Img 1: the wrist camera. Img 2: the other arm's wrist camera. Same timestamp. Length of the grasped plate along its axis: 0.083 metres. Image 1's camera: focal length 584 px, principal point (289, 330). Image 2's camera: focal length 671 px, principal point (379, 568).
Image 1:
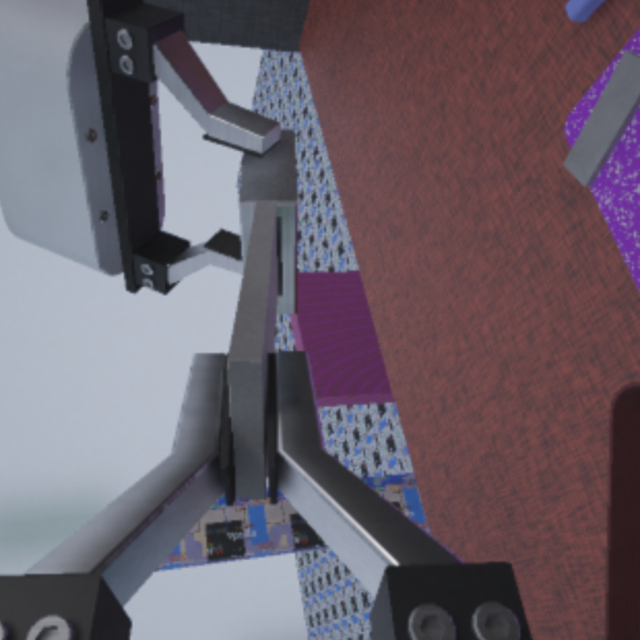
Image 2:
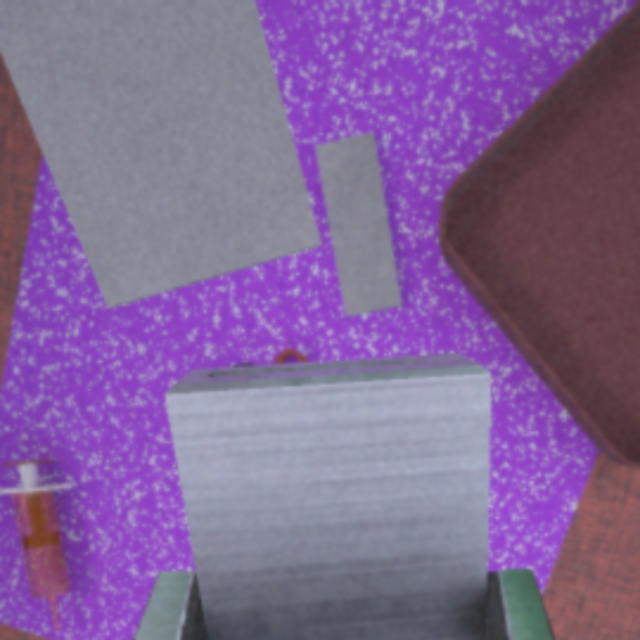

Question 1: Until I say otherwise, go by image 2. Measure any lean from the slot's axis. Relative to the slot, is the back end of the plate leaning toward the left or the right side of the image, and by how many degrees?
Toward the left side, 12 degrees
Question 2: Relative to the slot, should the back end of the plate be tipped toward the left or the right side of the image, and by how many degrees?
Toward the right side, 12 degrees
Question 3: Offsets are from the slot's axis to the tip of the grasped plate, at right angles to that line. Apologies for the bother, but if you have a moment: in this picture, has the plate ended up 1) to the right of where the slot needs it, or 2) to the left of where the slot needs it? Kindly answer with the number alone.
2
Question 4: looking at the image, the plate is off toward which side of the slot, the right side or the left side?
the left side
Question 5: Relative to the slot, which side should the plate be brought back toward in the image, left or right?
Right
